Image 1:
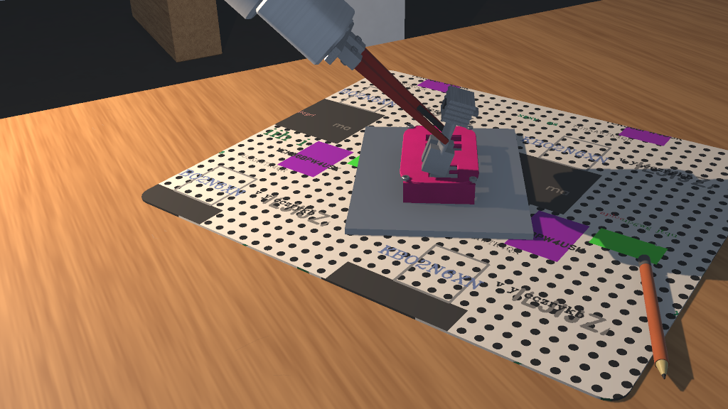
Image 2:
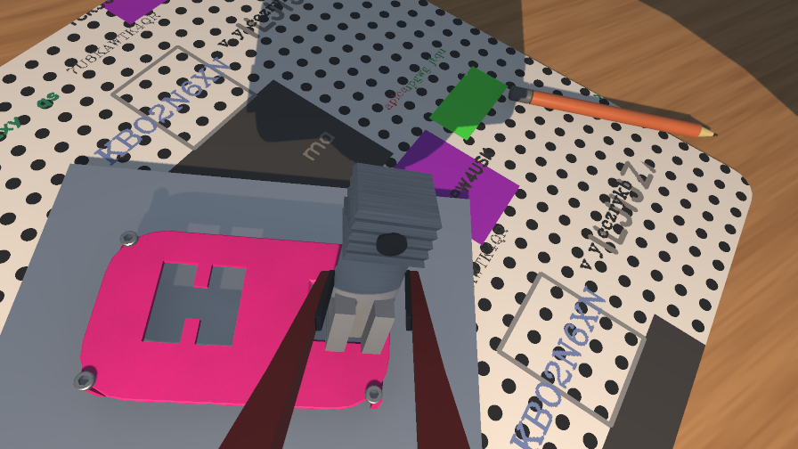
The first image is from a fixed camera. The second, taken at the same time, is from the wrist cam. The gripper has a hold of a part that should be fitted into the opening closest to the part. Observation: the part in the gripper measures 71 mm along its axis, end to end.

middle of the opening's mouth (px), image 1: (443, 170)
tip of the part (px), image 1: (432, 167)
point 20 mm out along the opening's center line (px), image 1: (444, 149)
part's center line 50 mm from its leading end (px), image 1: (453, 118)
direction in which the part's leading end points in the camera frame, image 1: [-0.27, 0.75, 0.60]
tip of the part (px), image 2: (352, 330)
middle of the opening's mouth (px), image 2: (337, 311)
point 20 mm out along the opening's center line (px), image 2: (338, 293)
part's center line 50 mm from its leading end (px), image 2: (381, 240)
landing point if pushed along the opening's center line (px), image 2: (351, 334)
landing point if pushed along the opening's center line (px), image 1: (432, 173)

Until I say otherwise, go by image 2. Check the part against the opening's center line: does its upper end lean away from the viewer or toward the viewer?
away

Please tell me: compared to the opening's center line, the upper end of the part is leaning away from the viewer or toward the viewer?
away

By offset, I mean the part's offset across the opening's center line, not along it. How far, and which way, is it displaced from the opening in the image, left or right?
6.4 mm right

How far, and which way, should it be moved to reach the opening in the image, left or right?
6.4 mm left

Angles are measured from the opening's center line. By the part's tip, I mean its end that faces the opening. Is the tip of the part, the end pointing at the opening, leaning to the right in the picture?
No

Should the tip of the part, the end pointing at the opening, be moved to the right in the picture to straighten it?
Yes

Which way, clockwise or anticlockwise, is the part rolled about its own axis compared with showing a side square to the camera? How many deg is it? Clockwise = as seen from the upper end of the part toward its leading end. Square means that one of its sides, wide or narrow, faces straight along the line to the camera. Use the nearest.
anticlockwise, 16°

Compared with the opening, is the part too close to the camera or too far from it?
Too close

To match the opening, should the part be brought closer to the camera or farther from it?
Farther

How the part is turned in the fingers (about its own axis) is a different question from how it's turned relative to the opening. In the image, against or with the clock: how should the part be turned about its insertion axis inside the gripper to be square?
with the clock
